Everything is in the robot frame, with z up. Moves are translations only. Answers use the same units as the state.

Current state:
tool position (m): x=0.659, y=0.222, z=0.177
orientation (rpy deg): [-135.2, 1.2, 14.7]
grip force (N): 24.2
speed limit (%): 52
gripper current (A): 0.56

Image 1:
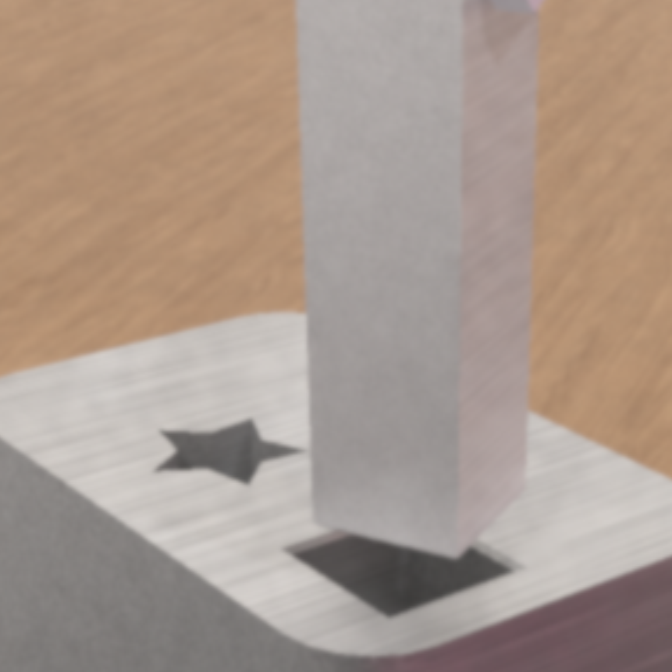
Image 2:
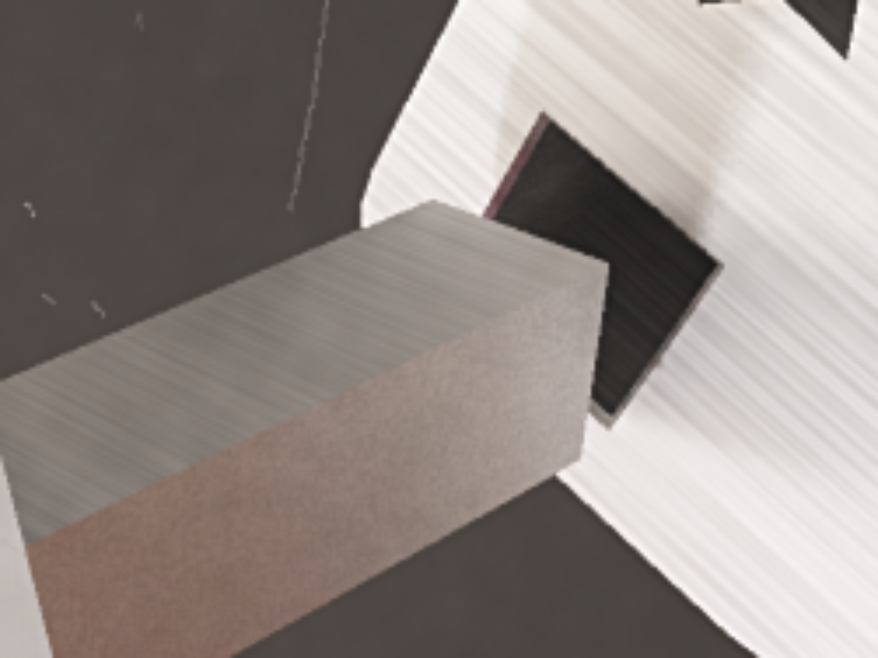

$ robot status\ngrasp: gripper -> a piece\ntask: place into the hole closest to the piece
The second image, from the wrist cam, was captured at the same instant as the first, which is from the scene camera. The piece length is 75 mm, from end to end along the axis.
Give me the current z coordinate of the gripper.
0.177
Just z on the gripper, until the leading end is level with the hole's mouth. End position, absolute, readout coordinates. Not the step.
x=0.659, y=0.222, z=0.170
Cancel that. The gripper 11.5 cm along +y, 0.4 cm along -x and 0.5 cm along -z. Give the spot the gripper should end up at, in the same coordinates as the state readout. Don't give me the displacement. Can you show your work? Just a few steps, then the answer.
Now at x=0.659, y=0.222, z=0.177
Move by x=-0.004, y=0.115, z=-0.005
x: 0.659 - 0.004 = 0.655
y: 0.222 + 0.115 = 0.337
z: 0.177 - 0.005 = 0.172
So: x=0.655, y=0.337, z=0.172
